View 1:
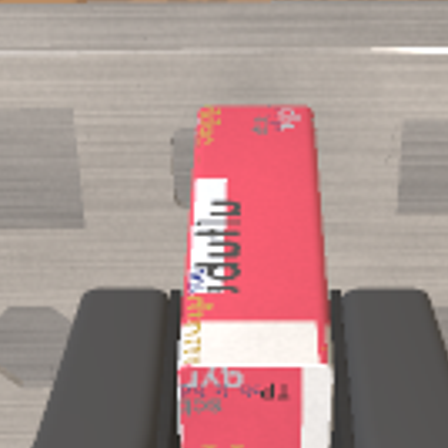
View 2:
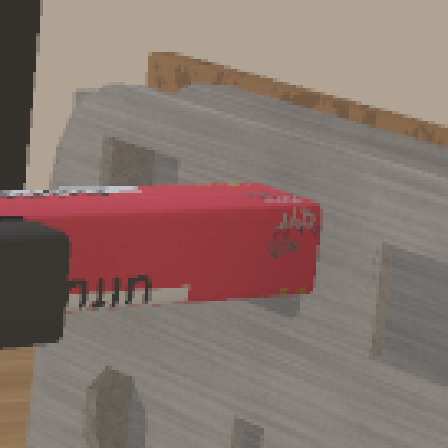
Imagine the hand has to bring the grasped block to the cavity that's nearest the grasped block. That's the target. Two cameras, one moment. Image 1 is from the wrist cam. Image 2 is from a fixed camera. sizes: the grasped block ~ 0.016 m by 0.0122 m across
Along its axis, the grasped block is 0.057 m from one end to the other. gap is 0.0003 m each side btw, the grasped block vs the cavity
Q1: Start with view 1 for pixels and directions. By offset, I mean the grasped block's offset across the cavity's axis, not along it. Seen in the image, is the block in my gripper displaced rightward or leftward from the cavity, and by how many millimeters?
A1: Rightward, 3.3 mm

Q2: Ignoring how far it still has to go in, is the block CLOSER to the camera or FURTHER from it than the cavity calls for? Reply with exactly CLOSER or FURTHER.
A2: CLOSER

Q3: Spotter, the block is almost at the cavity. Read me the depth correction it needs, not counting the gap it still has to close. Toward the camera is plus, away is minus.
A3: -3.9 mm

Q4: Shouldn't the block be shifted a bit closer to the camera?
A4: No
